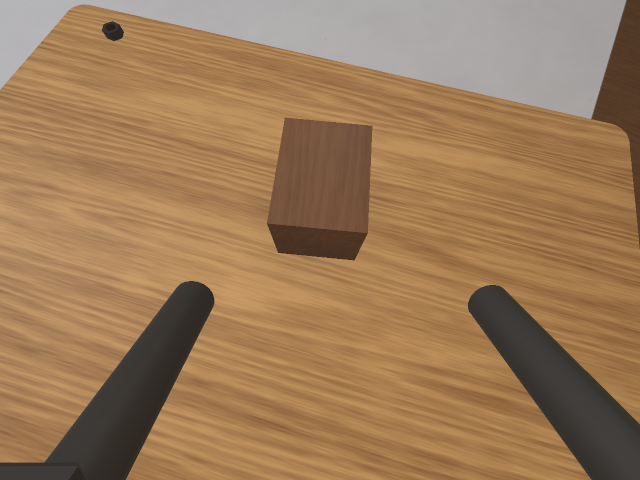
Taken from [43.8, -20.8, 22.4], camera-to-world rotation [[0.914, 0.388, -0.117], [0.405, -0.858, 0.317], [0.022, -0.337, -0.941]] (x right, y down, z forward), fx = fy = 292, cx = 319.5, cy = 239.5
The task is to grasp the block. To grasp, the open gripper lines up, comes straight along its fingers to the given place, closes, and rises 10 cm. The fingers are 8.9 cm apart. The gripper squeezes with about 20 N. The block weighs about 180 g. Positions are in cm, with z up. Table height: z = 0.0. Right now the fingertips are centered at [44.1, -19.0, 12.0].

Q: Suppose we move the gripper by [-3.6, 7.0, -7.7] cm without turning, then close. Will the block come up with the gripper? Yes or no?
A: Yes

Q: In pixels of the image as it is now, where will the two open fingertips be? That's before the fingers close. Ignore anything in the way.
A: [257, 199] and [385, 201]

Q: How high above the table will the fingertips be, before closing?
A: 4.3 cm

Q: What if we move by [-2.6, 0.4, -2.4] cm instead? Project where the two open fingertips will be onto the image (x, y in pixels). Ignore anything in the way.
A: [185, 272] and [386, 275]

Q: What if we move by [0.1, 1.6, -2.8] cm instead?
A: [255, 275] and [447, 277]

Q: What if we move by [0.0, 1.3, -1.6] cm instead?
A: [243, 273] and [455, 275]

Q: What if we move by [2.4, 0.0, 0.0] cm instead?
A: [277, 325] and [534, 327]

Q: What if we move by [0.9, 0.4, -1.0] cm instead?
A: [248, 299] and [478, 301]

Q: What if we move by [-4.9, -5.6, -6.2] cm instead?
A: [114, 375] and [288, 377]

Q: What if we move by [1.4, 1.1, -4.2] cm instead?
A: [279, 300] and [459, 302]

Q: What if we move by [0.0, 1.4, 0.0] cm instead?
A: [235, 259] and [476, 263]
